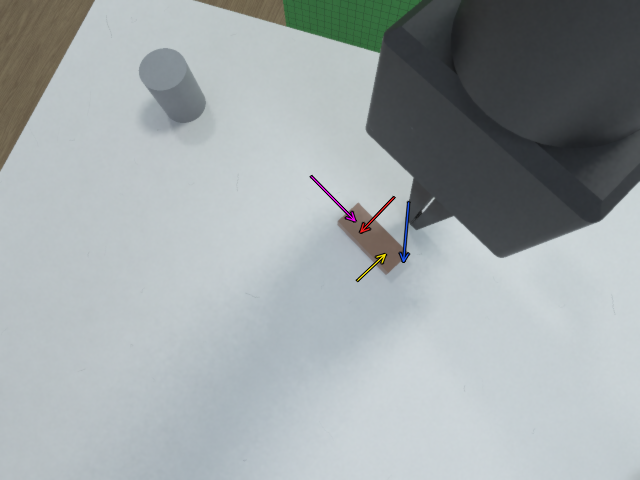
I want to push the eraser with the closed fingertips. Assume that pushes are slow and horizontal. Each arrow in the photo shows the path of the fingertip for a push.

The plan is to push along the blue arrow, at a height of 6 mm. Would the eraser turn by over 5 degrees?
Yes.
